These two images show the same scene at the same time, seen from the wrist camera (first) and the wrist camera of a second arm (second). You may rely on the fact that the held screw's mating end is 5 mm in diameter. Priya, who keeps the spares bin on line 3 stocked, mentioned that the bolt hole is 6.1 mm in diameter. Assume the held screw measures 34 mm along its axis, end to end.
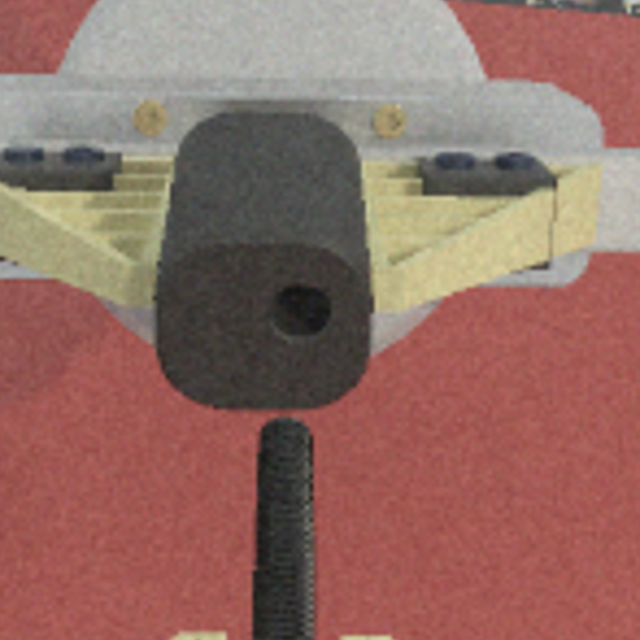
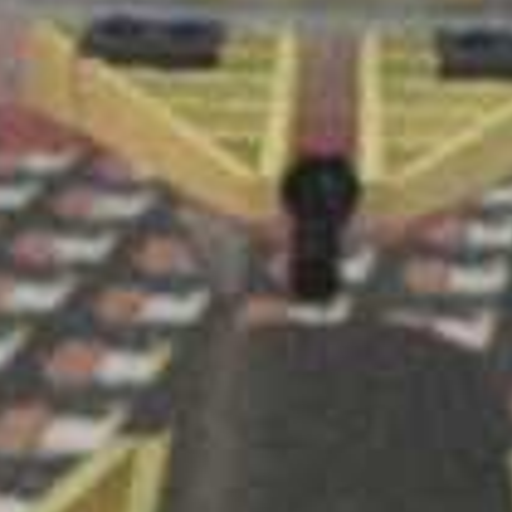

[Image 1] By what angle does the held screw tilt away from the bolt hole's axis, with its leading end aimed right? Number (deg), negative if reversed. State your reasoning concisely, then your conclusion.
Leading end at (285, 436)
20 mm back along its center line: (284, 588)
If it were straight, that would be at (285, 575)
The difference has a component of 0.9 px left
At about 12.77 px/mm, that's 0.9 / 12.77 = 0.1 mm
Its rear end leans asin(0.1 / 20) = 0° that way
Answer: 0
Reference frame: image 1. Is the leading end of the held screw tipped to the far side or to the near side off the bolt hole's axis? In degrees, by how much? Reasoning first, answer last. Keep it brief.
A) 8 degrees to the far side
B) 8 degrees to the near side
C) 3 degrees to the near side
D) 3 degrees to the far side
If it were straight, the held screw would be seen about 33° from end-on
It's seen about 36° from end-on
Its rear end leans 36 - 33 = 3° to the far side, so its leading end points to the near side
Answer: C
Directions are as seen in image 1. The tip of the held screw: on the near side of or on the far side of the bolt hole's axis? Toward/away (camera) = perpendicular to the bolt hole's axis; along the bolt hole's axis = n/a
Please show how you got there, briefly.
Image 1: leading end at (285, 436), bolt hole at (300, 313)
Image 2: leading end at (314, 279), bolt hole at (284, 427)
Let g be the gap along the axis, d the offset away from image 1's camera, and s the offset to the right in image 1
s ≈ -1.5 mm
In image 1 it looks 10.8 mm out along the axis: 0.47 g + 0.88 d + 0.01 s = 10.8
In image 2 it looks 12.6 mm out along the axis: 0.43 g - 0.9 d - 0.03 s = 12.6
Solving: g = 25.9 mm, d = -1.6 mm
Answer: Near side
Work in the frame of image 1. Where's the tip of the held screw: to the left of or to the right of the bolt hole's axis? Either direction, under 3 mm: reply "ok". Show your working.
Leading end at (285, 436), bolt hole at (300, 313)
Gap along the axis ≈ 25.8 mm
Pushed straight in, it lands at (286, 300)
Its miss has a component of 14.3 px left
Scale that way ≈ 9.73 px/mm
Offset = 14.3 / 9.73 = 1.5 mm
Answer: ok
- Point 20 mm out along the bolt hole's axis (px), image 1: (301, 416)
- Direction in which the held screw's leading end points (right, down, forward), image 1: [0.02, -0.65, 0.76]
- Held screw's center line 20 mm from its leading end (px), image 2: (319, 218)
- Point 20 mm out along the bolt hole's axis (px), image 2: (294, 321)
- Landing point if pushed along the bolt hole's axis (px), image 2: (306, 409)
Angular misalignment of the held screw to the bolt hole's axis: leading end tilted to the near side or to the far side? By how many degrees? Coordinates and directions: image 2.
4 degrees to the near side
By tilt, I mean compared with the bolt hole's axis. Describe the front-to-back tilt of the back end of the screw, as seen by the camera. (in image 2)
Leaning away from the camera
